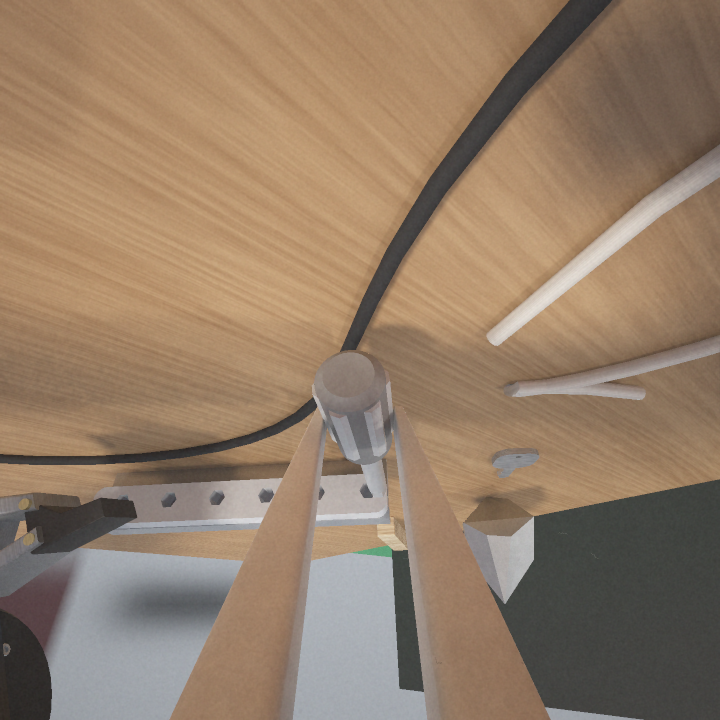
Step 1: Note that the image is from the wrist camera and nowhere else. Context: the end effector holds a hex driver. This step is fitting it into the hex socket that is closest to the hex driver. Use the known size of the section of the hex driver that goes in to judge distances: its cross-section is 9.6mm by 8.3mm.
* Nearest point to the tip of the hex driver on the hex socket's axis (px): (365, 481)
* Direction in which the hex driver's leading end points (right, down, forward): [0.11, 0.55, 0.83]
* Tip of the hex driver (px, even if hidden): (378, 489)

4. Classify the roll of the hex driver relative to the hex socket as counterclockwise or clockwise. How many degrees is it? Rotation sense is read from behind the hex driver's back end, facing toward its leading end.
0°
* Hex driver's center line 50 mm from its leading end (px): (369, 457)
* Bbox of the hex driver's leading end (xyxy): [371, 482, 385, 496]
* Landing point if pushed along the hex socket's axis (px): (380, 498)

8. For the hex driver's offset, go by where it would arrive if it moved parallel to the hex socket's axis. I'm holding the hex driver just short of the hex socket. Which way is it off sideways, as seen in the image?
Right.
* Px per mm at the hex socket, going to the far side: 1.7
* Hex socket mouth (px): (367, 490)

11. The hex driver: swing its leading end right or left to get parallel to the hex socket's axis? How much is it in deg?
0°

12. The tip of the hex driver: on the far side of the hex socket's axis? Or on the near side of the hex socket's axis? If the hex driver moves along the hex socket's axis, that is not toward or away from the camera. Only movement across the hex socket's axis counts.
Near side

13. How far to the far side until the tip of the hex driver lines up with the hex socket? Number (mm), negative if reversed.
6.4
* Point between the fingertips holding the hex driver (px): (359, 415)

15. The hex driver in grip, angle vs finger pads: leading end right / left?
Right
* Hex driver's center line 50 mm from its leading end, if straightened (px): (369, 457)
